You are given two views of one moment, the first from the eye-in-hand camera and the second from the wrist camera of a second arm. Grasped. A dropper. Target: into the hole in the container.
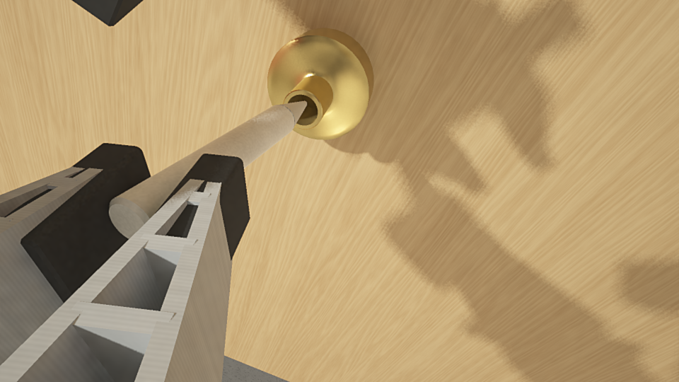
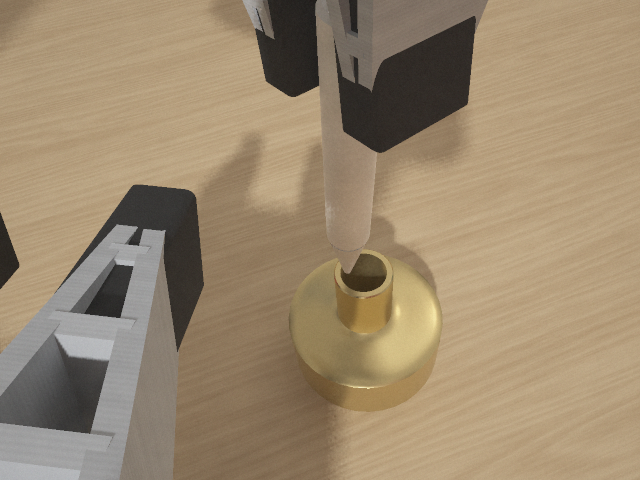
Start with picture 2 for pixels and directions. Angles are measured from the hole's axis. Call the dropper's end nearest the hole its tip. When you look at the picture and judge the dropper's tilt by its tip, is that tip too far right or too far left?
The tip is too far left.

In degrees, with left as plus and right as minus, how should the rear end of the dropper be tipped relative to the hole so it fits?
+2°

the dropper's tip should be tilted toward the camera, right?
yes

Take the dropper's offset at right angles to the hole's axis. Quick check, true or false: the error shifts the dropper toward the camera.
True

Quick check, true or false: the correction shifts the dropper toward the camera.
False

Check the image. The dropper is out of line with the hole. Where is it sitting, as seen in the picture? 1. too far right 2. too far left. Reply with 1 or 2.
2

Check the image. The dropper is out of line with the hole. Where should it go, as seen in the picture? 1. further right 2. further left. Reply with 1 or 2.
1

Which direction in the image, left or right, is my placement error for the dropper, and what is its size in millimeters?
Left, 5.0 mm
